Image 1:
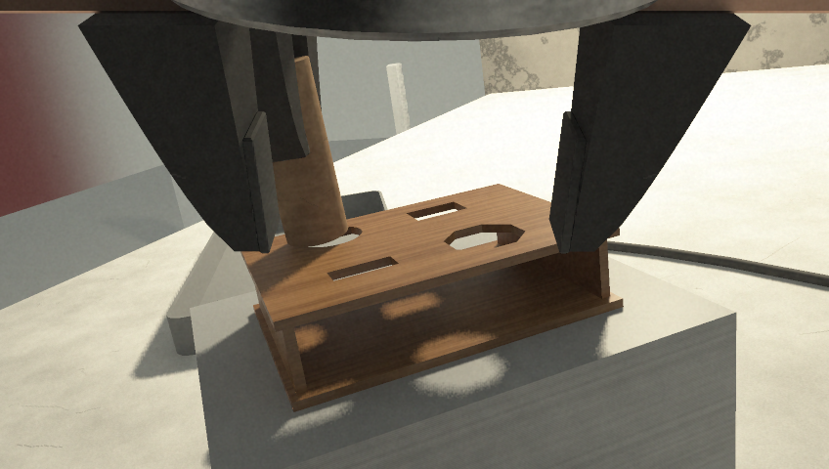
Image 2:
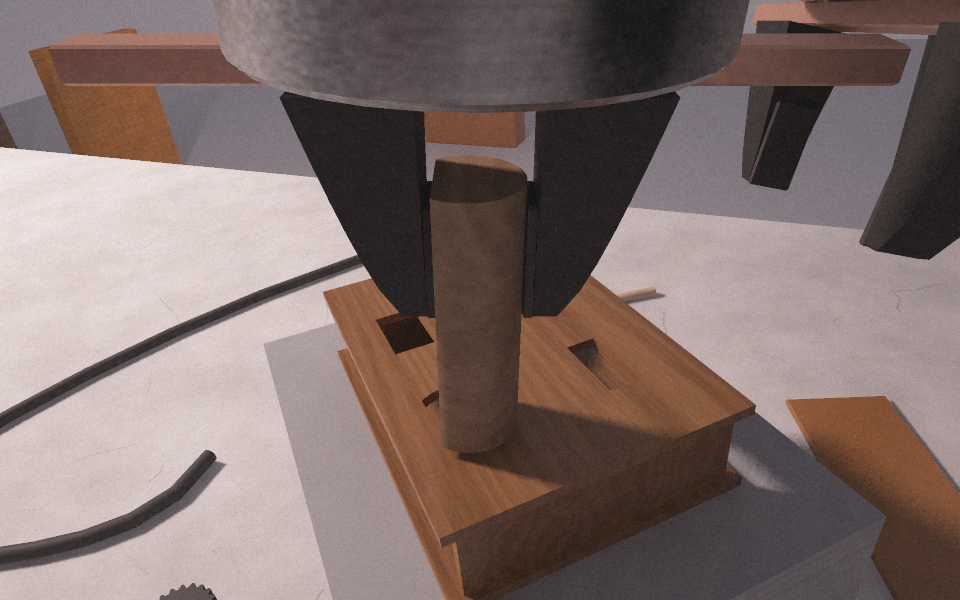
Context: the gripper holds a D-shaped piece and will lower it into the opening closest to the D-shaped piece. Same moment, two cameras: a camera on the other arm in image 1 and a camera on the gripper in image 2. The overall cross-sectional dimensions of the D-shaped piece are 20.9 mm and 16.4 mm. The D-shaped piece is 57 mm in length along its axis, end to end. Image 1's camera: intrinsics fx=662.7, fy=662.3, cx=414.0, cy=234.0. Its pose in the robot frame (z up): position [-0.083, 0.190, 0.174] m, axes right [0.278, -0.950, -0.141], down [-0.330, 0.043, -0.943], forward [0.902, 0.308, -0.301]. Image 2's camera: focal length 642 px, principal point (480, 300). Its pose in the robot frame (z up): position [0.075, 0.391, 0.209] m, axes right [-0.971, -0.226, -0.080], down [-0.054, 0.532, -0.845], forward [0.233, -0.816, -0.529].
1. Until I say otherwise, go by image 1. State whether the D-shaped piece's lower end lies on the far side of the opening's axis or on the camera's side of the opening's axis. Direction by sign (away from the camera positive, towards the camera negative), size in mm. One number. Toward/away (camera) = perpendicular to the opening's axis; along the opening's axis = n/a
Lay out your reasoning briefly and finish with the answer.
Image 1: tip at (317, 234), opening at (331, 236)
Image 2: tip at (470, 417), opening at (459, 414)
Let g be the gap along the axis, d the offset away from image 1's camera, and s the offset to the right in image 1
s ≈ -4.3 mm
In image 1 it looks 1.6 mm out along the axis: 0.96 g + 0.28 d = 1.6
In image 2 it looks 2.2 mm across the axis (right is positive): -0.99 d - 0.13 s = 2.2
Solving: g = 2.2 mm, d = -1.7 mm
So: -1.7
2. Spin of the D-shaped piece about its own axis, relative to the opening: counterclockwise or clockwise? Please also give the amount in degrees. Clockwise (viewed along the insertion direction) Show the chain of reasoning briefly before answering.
Across its tip, its midline runs from (287, 238) to (347, 229)
Matched to the opening, that would run from (287, 243) to (346, 225)
So it's rolled about 24° clockwise
So: 24° clockwise
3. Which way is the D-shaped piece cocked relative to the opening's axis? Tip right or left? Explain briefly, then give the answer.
Tip at (317, 234)
20 mm back along its center line: (303, 177)
If it were straight, that would be at (306, 176)
The difference has a component of 3.0 px left
At about 3.11 px/mm, that's 3.0 / 3.11 = 1.0 mm
Its tail end leans asin(1.0 / 20) = 3° that way, so its tip points right
So: Right
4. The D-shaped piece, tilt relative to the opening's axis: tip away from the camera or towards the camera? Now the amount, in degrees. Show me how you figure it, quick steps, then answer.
If it were straight, the D-shaped piece would be seen about 74° from end-on
It's seen about 70° from end-on
Its tail end leans 74 - 70 = 4° towards the camera, so its tip points away from the camera
So: 4° away
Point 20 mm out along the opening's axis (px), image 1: (320, 179)
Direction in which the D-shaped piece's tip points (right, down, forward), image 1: [0.17, 0.91, 0.37]
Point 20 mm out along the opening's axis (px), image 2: (450, 343)
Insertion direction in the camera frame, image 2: [0.08, 0.84, 0.53]
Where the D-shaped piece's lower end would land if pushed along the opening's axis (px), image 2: (470, 425)
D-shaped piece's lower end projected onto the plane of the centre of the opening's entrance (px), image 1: (318, 240)
